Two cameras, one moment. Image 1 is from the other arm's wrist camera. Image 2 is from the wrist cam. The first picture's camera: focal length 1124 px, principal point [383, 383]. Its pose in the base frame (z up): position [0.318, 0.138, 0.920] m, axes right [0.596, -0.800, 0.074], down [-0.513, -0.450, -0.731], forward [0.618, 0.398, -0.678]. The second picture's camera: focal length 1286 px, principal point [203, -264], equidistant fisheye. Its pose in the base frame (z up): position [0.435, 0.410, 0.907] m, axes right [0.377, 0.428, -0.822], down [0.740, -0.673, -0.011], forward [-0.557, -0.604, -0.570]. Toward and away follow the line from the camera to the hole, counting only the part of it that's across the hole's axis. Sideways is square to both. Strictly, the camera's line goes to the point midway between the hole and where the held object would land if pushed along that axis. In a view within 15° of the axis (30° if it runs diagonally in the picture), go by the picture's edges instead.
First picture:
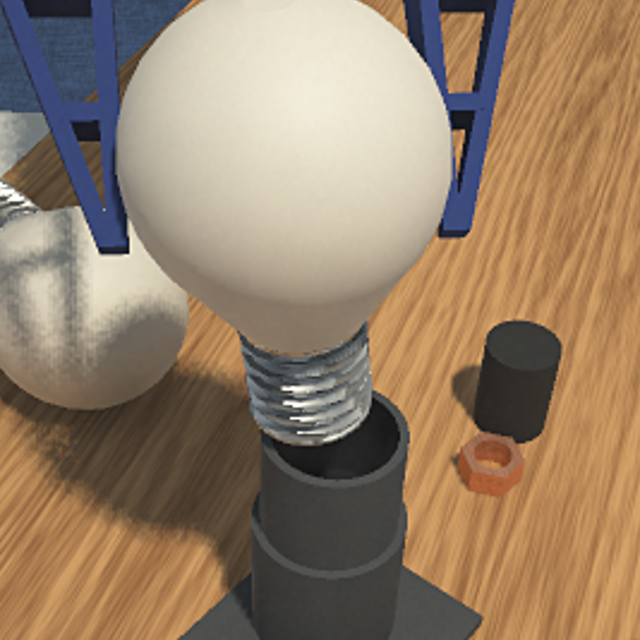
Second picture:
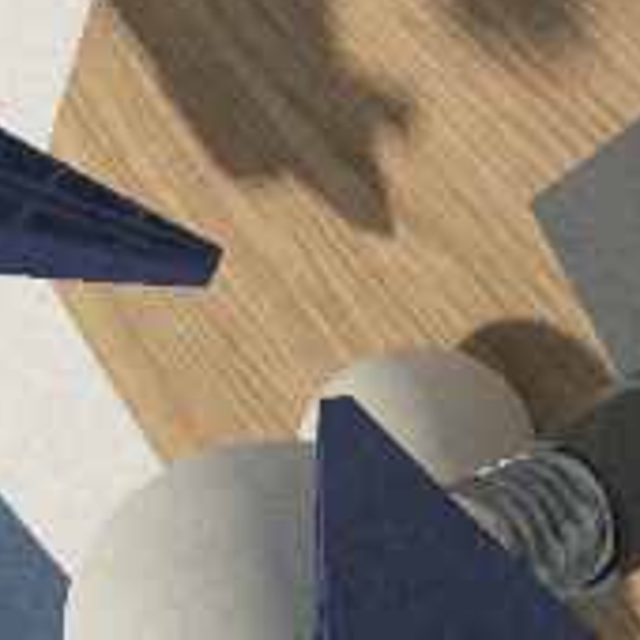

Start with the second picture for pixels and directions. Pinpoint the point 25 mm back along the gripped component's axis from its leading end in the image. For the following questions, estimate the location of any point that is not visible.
[452, 565]
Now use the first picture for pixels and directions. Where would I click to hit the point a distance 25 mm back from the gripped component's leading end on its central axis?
[302, 312]
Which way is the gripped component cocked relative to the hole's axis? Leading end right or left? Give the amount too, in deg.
6° right
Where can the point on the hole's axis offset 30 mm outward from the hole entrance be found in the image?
[342, 322]
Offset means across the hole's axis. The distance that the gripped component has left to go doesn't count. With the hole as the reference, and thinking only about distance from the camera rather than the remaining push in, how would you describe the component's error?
Further from the camera than the target
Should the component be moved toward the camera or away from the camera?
toward the camera
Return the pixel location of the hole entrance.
[335, 431]
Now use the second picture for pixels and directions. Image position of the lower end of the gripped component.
[557, 518]
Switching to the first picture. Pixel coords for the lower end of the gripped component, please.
[311, 404]
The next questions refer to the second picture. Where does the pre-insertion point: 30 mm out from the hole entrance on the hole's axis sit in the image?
[432, 590]
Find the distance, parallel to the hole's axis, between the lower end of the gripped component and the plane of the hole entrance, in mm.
5 mm
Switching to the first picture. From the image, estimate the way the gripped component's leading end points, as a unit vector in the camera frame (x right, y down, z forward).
[0.03, 0.72, 0.69]
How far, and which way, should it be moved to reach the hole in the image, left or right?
5 mm right
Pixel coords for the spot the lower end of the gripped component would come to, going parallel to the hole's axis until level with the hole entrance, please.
[310, 421]
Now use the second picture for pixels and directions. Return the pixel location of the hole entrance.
[558, 520]
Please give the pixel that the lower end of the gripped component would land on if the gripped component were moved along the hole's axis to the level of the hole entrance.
[577, 506]
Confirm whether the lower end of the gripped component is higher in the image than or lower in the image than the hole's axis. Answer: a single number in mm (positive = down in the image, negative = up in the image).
0
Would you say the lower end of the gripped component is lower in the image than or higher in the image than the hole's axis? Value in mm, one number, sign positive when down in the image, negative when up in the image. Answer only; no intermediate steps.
0
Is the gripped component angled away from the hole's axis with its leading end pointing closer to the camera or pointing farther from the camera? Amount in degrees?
5° farther
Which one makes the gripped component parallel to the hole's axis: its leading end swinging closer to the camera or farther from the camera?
closer
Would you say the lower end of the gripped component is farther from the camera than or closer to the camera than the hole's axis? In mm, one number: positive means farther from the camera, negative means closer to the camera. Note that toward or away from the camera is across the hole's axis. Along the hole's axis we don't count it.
-6
